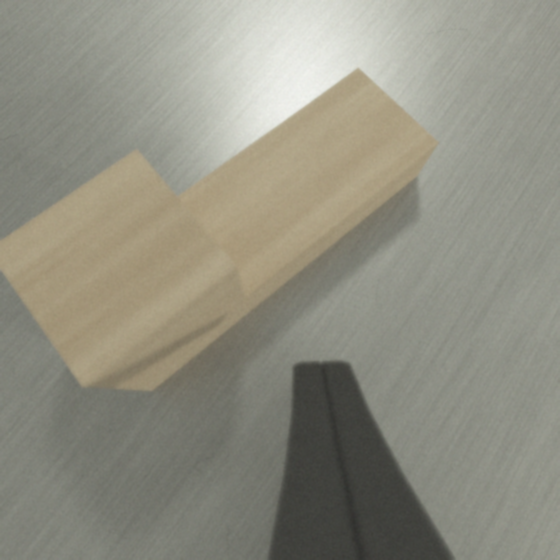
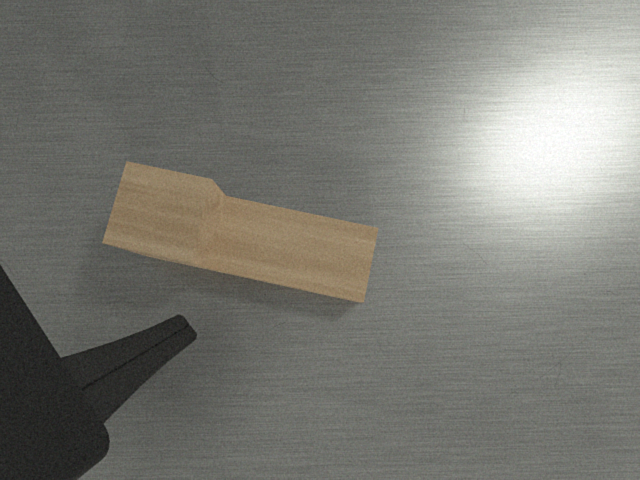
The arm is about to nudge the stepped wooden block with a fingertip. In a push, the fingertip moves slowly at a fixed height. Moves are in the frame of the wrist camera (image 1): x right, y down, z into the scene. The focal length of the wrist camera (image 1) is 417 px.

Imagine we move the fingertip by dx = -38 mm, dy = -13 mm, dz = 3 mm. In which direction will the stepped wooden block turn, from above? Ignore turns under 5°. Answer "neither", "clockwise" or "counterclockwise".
clockwise
